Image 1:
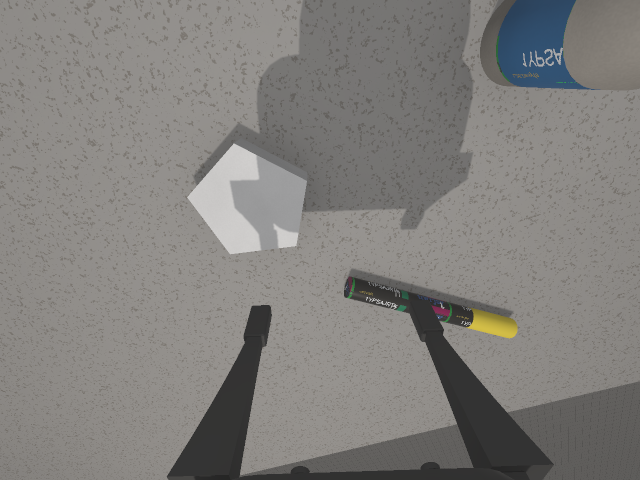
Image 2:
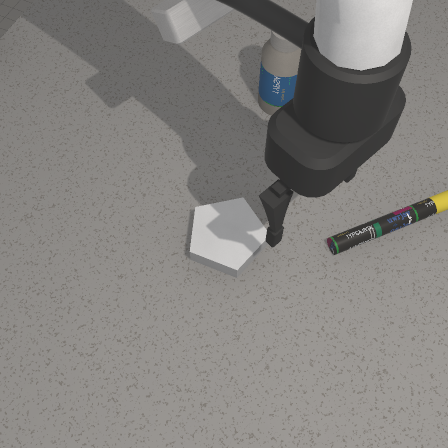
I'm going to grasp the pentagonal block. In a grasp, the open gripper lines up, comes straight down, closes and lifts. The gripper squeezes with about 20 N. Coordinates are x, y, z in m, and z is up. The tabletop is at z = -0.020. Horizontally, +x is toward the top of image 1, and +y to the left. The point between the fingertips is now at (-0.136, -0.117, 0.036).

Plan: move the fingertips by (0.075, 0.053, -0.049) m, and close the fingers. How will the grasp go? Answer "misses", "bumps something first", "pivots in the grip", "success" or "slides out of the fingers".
slides out of the fingers

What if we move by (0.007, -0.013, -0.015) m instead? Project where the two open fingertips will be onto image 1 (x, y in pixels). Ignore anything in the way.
(295, 282) and (425, 278)

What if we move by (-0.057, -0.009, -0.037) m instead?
(296, 331) and (395, 328)
